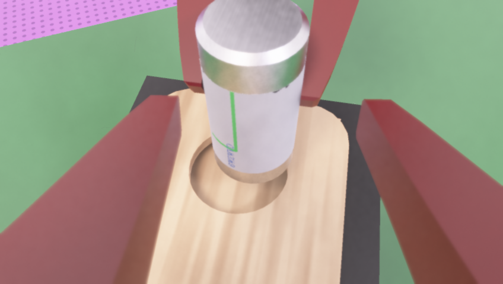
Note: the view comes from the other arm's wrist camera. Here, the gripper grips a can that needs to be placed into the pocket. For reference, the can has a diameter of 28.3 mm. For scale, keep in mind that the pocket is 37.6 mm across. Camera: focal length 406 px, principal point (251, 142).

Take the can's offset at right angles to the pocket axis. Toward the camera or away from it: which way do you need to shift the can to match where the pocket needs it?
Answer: Toward
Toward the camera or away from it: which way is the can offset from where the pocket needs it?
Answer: Away
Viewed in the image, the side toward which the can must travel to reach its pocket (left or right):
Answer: Left
